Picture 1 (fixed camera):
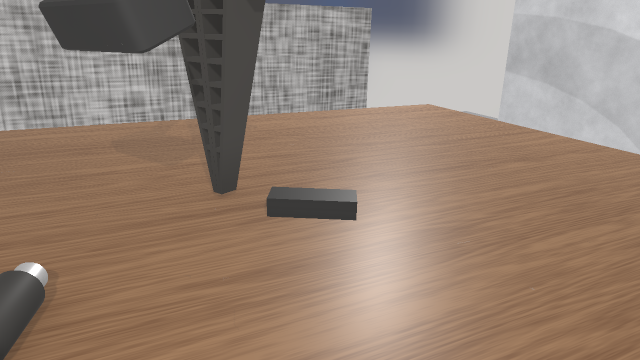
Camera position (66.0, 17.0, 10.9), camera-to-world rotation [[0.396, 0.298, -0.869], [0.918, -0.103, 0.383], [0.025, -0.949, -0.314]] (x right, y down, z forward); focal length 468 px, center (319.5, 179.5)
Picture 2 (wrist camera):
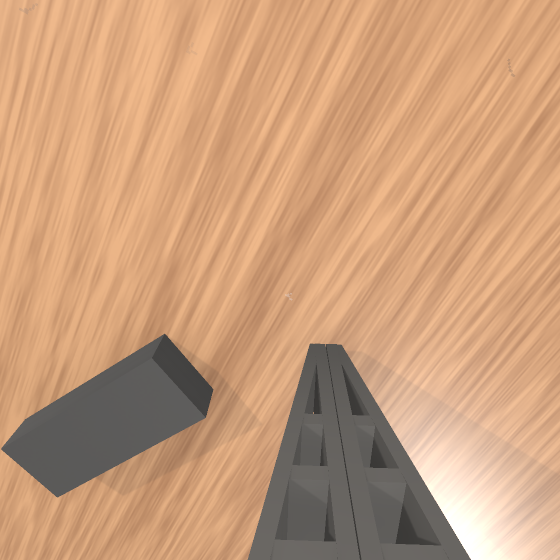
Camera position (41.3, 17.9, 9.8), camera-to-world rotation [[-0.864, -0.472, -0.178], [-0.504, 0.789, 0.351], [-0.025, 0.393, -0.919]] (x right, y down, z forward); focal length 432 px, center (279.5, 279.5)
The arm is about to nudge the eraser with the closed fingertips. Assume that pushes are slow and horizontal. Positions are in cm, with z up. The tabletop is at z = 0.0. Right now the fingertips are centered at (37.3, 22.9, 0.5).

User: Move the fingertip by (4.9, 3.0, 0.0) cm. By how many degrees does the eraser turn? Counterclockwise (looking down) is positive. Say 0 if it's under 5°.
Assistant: 25
